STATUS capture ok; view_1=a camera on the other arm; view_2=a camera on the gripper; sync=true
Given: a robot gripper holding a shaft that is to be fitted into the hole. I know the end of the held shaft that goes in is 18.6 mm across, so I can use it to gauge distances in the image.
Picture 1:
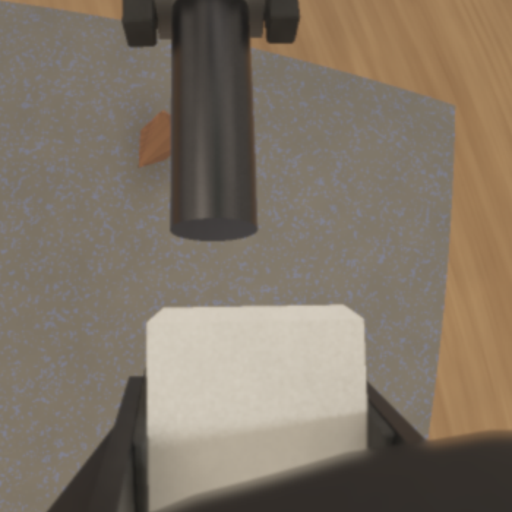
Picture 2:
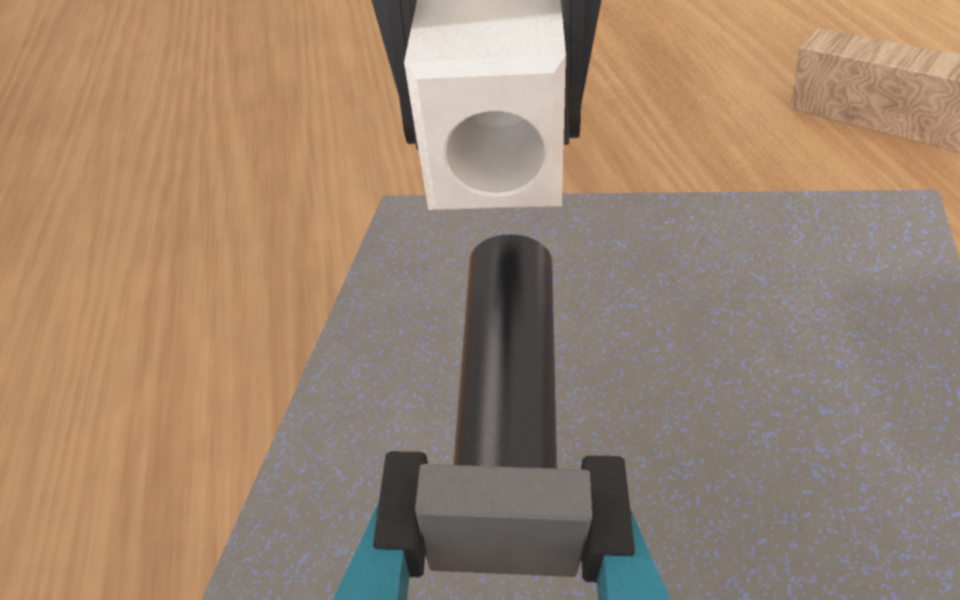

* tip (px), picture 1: (213, 230)
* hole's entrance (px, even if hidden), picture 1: (237, 319)
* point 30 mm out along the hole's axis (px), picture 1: (232, 164)
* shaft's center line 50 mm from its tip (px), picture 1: (210, 28)
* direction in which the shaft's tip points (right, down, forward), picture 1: [0.00, 0.98, -0.18]
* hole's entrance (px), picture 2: (495, 155)
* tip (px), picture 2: (510, 263)
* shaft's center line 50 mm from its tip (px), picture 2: (504, 471)
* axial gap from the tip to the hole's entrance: 20.2 mm
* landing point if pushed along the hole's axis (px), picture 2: (511, 204)
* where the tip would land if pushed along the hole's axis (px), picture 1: (216, 325)

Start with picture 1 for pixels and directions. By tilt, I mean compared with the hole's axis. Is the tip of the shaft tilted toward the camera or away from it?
toward

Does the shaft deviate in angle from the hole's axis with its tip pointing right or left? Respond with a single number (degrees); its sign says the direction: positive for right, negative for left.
-1

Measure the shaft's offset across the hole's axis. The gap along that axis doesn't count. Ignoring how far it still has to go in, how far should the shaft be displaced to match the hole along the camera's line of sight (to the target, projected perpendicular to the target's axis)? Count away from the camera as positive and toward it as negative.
-14.3 mm
